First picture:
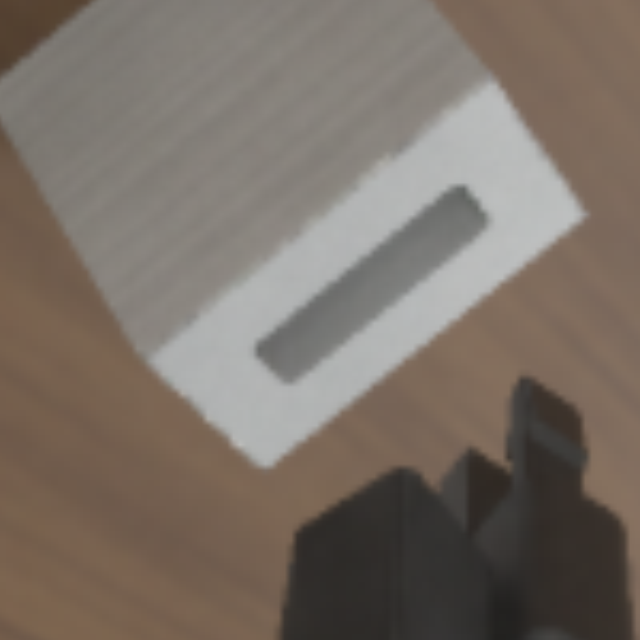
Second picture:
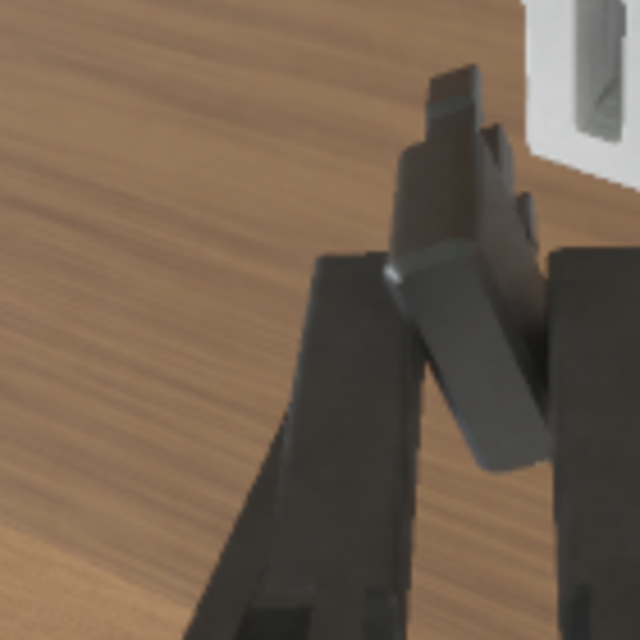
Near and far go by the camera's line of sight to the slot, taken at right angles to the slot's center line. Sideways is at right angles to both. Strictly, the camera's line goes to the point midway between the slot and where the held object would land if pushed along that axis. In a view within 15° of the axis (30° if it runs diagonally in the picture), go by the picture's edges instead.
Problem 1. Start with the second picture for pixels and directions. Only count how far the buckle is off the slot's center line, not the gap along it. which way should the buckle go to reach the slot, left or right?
right

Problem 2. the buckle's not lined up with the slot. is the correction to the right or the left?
to the right

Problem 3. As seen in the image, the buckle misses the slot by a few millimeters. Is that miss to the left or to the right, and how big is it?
To the left, 4.1 mm

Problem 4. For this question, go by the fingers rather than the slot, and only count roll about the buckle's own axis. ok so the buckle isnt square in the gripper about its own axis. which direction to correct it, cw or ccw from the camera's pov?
cw

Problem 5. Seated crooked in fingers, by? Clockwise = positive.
-19°

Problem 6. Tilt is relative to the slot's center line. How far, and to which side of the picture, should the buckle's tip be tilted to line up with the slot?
17° to the right

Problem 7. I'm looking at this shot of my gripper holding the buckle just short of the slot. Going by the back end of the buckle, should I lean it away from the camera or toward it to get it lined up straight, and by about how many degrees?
Away from the camera, 28°

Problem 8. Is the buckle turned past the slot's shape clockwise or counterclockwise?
counterclockwise
